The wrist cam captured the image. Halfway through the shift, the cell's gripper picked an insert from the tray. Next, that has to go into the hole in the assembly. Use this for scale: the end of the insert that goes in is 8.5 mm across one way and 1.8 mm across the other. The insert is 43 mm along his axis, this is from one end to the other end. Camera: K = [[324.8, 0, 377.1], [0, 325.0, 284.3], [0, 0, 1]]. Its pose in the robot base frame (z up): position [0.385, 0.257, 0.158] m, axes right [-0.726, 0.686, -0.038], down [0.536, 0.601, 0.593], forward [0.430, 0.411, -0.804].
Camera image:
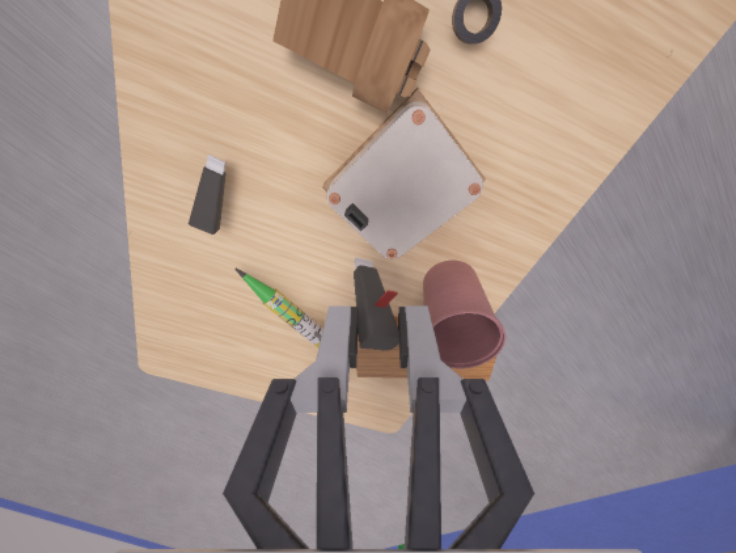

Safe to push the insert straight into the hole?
Not yet. Swing the insert's rear end 16° left and 14° closer to the camera, pivoting on its tip. Roll it 17° clockwise, as seen from its rear end. Shift the insert 6 mm left and 6 mm closer to the camera. Then push it straight in.
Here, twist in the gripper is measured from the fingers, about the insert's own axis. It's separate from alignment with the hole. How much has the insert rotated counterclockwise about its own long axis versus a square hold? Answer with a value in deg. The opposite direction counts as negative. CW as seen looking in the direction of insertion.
-31
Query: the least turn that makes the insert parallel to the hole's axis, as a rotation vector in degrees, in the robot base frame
[21, -2, 0]
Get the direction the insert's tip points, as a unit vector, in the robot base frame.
[-0.03, -0.36, -0.93]
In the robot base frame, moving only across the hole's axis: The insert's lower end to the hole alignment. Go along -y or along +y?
-y
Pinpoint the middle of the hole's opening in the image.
x=356, y=220
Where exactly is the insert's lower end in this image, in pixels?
x=362, y=260
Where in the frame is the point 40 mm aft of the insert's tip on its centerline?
x=379, y=337
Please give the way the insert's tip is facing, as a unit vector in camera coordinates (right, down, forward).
[-0.19, -0.79, 0.59]
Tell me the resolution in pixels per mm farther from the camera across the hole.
1.8
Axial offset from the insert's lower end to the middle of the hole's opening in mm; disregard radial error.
27 mm
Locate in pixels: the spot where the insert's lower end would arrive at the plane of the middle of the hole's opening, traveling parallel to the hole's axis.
x=366, y=232
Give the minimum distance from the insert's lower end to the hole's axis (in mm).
9 mm
